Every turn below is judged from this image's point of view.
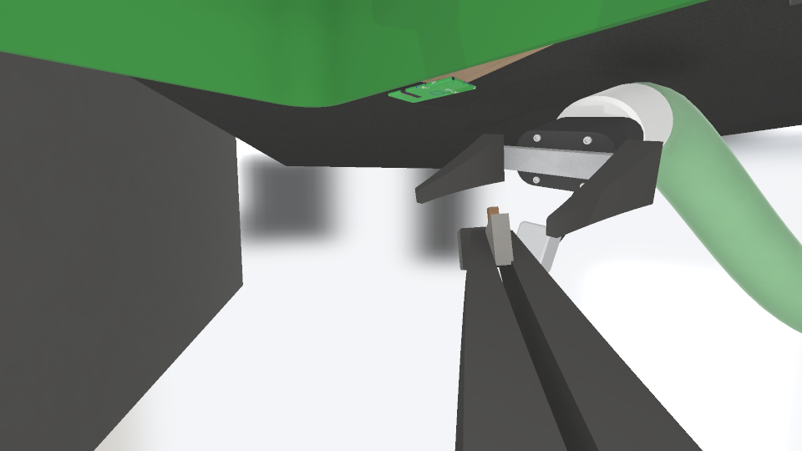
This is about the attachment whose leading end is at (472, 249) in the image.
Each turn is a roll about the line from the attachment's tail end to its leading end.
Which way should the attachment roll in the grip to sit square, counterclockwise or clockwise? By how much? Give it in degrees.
Clockwise, 4°
